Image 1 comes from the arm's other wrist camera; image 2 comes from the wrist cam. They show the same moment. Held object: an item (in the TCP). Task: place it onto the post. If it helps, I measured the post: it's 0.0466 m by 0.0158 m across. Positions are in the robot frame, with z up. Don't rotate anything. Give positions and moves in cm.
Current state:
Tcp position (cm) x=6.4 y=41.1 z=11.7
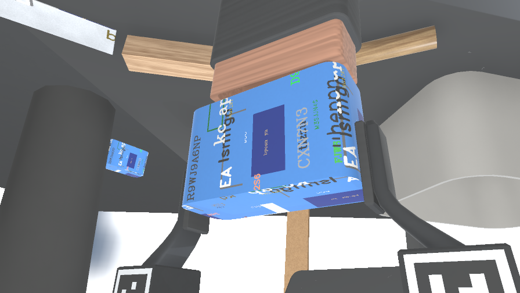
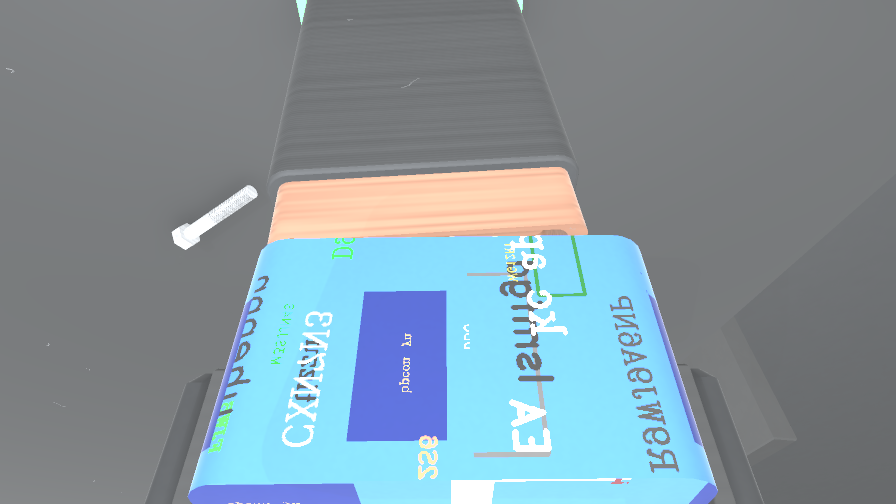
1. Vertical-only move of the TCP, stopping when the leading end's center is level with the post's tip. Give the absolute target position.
x=6.4 y=41.1 z=11.3

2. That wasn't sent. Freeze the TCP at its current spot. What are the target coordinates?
x=6.4 y=41.1 z=11.7
